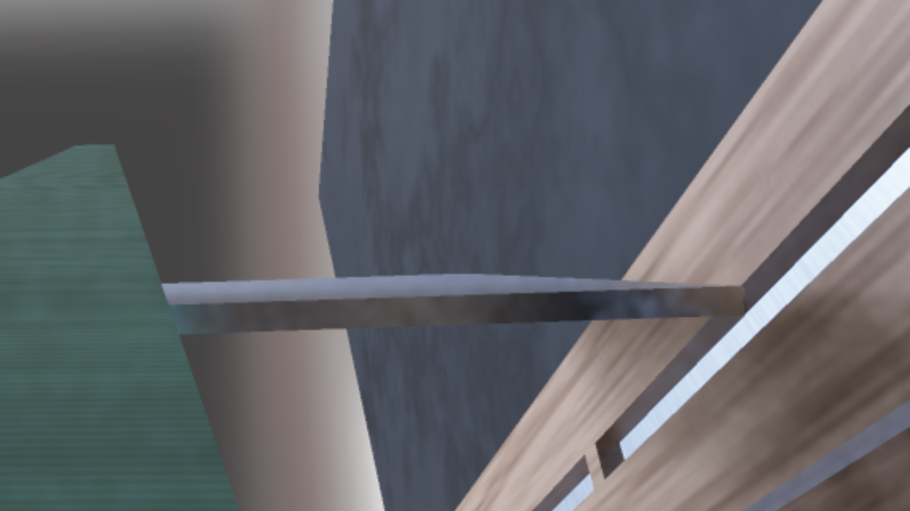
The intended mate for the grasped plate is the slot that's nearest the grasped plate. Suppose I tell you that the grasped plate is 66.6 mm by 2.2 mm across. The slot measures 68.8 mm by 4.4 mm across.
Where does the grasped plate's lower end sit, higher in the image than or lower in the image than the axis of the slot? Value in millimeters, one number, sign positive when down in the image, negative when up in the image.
-5
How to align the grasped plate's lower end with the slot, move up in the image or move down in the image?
Down
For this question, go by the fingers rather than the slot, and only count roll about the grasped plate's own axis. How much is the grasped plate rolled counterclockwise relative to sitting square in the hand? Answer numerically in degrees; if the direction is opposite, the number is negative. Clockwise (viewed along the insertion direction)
28
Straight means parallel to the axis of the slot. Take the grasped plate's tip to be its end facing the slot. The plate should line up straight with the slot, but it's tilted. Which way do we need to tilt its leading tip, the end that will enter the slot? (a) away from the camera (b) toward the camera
b
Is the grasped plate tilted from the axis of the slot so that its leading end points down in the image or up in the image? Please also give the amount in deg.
Up, 1 deg
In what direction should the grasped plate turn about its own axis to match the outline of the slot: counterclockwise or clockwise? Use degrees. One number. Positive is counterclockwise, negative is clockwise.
28
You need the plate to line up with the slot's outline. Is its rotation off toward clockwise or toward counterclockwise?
It's off toward clockwise.
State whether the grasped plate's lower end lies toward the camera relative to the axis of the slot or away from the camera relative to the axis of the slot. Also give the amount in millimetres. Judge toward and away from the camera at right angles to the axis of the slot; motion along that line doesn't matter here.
Away, 14 mm
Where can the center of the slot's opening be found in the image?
(717, 340)
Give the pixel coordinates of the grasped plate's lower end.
(566, 288)
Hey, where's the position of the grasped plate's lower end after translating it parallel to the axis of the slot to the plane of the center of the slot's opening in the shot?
(645, 286)
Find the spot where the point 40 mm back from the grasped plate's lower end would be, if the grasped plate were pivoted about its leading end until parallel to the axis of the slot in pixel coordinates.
(188, 296)
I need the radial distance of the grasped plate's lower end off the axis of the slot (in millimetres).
15 mm
